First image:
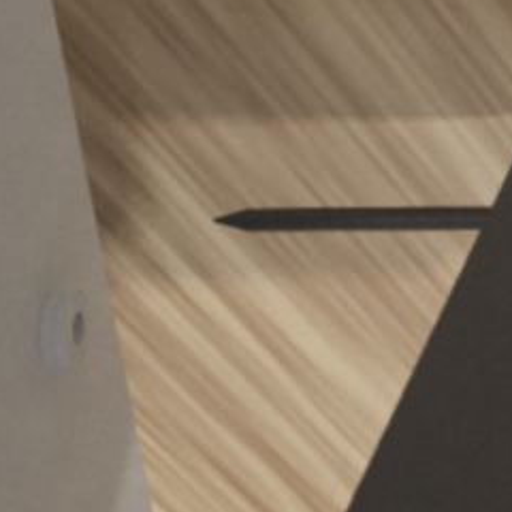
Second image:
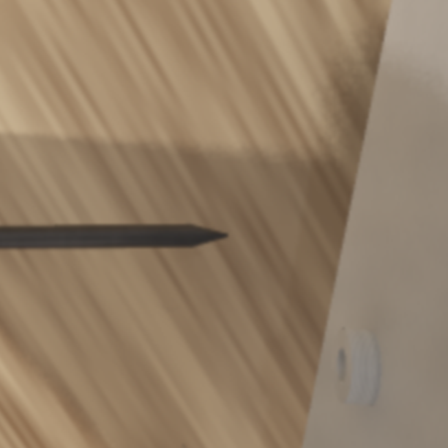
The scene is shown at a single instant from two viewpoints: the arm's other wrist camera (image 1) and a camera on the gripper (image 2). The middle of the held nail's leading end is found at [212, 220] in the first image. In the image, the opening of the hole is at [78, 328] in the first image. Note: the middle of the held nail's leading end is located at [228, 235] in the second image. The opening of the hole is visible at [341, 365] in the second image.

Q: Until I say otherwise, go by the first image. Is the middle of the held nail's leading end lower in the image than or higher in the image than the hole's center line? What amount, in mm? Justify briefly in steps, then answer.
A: Tip at [212, 220], hole at [78, 328]
Gap along the axis ≈ 10.2 mm
Pushed straight in, it lands at [136, 222]
Its miss has a component of 104.2 px toward the top of the picture
Scale that way ≈ 8.01 px/mm
Offset = 104.2 / 8.01 = 13.0 mm
Answer: higher, 13.0 mm
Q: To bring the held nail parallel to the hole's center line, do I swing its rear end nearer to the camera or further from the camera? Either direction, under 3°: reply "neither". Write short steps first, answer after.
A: If it were straight, the held nail would be seen about 76° from end-on
It's seen about 70° from end-on
Its rear end leans 76 - 70 = 6° nearer to the camera, so its tip points further from the camera
Answer: further
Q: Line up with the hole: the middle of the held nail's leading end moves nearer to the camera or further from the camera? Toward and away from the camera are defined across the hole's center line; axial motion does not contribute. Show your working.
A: The first image: tip at [212, 220], hole at [78, 328]
The second image: tip at [228, 235], hole at [341, 365]
Let g be the gap along the axis, d the offset away from the first image's camera, and s the offset downward in the first image
s ≈ -13.0 mm
In the first image it looks 16.1 mm out along the axis: 0.94 g + 0.33 d + 0.01 s = 16.1
In the second image it looks -15.9 mm across the axis (down is positive): -0.97 d - 0.26 s = -15.9
Solving: g = 10.3 mm, d = 19.9 mm
Answer: nearer
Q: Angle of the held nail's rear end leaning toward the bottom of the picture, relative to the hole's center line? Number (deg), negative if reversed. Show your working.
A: Tip at [212, 220]
30 mm back along its center line: [430, 218]
If it were straight, that would be at [433, 215]
The difference has a component of 4.2 px toward the bottom of the picture
At about 7.4 px/mm, that's 4.2 / 7.4 = 0.6 mm
Its rear end leans asin(0.6 / 30) = 1° that way, so its tip points toward the top of the picture
Answer: 1
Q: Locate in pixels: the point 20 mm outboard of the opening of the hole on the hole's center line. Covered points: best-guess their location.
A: [249, 323]
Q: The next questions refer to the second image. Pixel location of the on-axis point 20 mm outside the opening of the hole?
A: [170, 351]
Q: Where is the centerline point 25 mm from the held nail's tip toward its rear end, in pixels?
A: [44, 236]
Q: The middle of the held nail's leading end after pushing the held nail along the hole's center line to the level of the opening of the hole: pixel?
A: [305, 241]
